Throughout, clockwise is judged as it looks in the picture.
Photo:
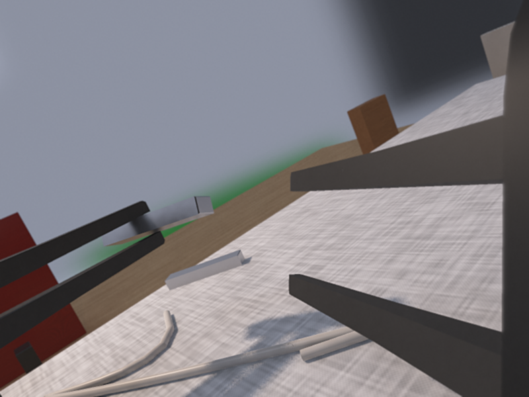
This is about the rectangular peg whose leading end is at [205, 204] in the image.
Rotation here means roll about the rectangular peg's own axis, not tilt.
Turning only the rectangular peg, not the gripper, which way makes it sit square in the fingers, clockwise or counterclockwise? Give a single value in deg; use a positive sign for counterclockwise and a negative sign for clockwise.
+21
